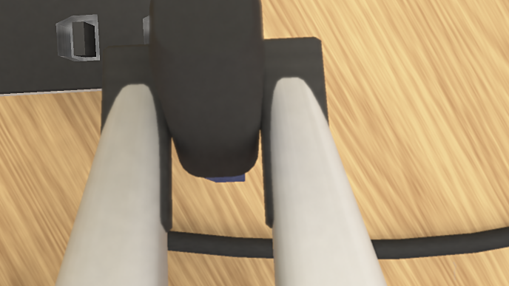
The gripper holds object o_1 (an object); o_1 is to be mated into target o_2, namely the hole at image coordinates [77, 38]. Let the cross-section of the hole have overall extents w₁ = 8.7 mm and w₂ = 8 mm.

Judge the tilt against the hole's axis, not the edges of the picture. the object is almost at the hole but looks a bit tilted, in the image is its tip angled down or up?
its tip is angled down.
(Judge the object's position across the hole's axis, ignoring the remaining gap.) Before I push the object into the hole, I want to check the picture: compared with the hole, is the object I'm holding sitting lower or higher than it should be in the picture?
lower
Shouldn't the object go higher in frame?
Yes
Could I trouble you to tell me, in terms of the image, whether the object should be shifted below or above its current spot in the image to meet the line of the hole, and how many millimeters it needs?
Above, 19.8 mm
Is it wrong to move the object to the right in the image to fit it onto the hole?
Yes
